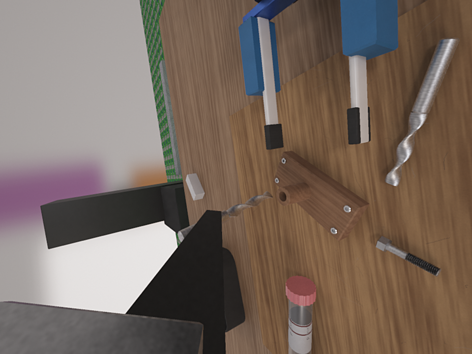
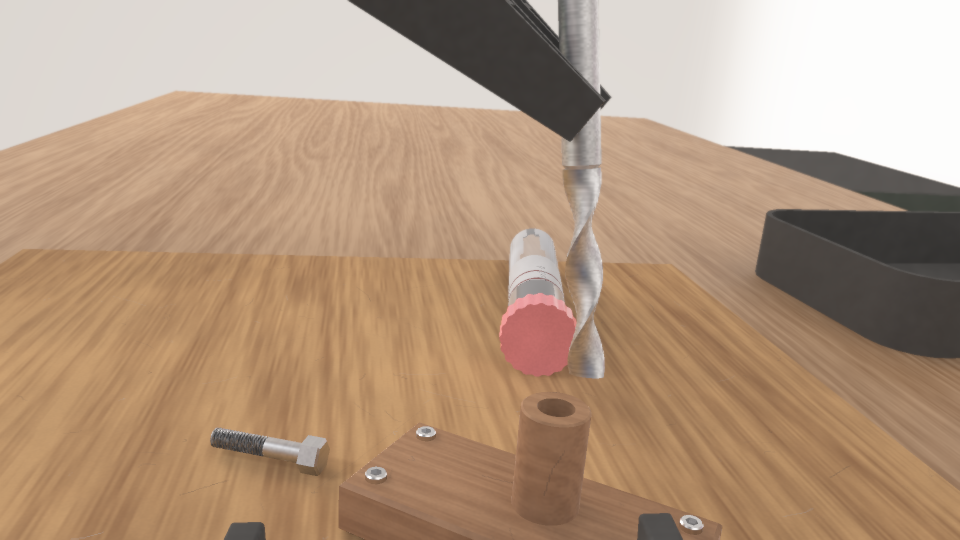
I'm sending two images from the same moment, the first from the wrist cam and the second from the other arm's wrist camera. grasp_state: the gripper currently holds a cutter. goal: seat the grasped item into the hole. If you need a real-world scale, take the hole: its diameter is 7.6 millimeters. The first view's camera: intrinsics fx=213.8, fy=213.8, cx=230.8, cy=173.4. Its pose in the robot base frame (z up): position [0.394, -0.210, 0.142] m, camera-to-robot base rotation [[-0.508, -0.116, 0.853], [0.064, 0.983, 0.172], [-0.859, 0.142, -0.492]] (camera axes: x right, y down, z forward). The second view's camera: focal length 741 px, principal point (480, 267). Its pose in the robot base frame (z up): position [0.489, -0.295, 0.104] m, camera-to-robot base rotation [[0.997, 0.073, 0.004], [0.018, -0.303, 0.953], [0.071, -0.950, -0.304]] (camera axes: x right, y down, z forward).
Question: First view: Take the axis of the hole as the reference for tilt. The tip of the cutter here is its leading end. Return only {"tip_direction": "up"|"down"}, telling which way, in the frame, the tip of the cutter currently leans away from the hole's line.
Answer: {"tip_direction": "up"}

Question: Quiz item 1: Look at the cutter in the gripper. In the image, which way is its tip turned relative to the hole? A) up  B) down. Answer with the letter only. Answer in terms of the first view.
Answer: A

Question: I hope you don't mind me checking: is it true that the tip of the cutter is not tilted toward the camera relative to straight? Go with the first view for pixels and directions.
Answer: Yes

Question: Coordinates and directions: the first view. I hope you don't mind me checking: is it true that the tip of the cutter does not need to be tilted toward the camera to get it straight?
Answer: No

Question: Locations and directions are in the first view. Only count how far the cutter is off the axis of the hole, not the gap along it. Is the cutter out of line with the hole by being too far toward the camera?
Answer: No

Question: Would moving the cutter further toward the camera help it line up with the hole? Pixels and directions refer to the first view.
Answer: Yes
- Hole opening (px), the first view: (282, 196)
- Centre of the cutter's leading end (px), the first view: (269, 194)
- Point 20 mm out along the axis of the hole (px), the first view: (261, 202)
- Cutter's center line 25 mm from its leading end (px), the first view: (243, 206)
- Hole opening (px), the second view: (556, 407)
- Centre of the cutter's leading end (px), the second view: (586, 374)
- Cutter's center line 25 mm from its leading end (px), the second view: (583, 245)
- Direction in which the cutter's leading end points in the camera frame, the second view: [0.05, 0.98, 0.18]
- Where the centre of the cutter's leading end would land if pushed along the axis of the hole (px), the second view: (581, 414)
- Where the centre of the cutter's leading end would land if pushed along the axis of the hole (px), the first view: (278, 192)

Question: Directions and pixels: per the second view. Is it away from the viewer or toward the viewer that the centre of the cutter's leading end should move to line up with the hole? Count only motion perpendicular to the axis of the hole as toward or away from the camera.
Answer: Away

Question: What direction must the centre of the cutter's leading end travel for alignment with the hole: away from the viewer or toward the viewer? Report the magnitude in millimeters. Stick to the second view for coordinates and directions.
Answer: 1.5 mm away

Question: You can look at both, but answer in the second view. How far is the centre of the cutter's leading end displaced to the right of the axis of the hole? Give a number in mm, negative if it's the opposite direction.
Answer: 5.0

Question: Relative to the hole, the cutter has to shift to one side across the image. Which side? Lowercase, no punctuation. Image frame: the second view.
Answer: left
